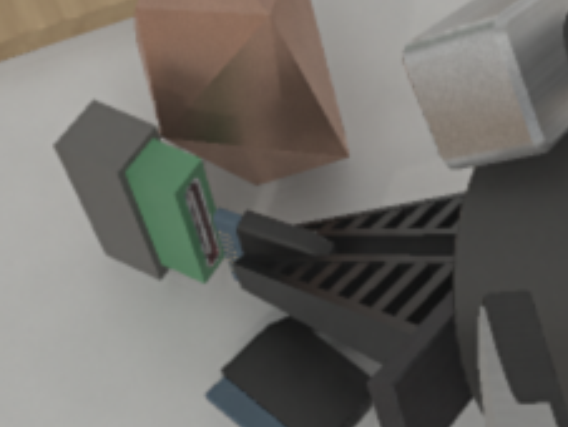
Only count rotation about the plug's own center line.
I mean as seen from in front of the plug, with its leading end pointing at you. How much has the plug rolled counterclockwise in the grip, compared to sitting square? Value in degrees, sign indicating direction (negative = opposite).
-24

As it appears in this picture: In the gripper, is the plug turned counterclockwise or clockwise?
Counterclockwise
